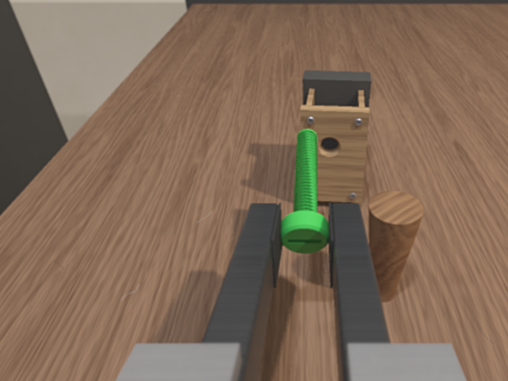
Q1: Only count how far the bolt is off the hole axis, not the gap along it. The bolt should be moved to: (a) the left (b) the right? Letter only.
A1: b
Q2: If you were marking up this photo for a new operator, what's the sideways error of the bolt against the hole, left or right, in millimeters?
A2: Left, 12.1 mm
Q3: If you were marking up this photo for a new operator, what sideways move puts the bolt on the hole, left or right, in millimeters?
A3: Right, 12.1 mm
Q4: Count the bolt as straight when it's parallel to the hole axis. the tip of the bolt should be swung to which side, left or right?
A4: right
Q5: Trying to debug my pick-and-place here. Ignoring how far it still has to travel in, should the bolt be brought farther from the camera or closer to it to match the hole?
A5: Farther
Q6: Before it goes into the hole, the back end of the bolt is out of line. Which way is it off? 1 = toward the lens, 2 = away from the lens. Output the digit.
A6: 2
